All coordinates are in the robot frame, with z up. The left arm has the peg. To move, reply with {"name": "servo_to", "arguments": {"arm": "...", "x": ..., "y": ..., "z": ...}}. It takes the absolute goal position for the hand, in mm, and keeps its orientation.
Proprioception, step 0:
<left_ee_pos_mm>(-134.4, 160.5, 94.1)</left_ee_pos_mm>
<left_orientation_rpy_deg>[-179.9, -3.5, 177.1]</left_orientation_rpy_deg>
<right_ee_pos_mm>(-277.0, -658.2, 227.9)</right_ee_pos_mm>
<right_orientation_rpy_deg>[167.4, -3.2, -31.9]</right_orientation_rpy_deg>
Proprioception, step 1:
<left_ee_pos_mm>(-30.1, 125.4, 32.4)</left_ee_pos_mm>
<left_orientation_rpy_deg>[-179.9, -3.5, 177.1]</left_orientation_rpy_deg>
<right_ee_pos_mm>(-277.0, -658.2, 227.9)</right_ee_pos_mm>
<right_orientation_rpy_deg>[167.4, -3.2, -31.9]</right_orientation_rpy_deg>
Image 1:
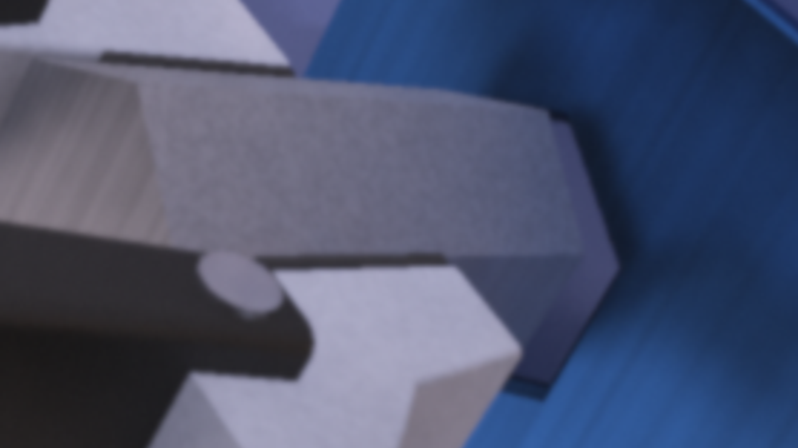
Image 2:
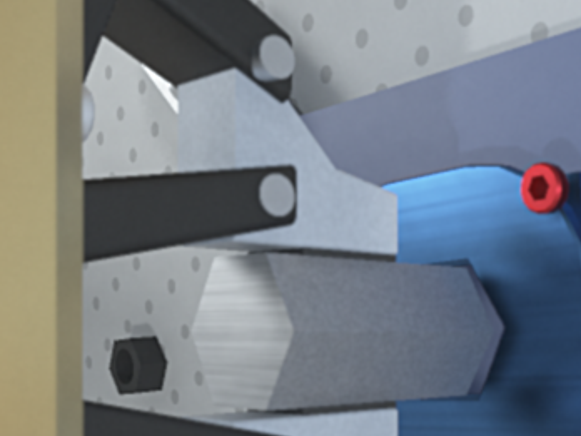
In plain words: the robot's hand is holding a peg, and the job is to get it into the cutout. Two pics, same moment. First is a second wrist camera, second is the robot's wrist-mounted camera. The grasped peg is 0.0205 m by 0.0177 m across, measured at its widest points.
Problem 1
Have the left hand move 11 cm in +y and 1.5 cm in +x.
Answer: {"name": "servo_to", "arguments": {"arm": "left", "x": -15.1, "y": 235.4, "z": 32.4}}
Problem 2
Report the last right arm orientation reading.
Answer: [167.4, -3.2, -31.9]
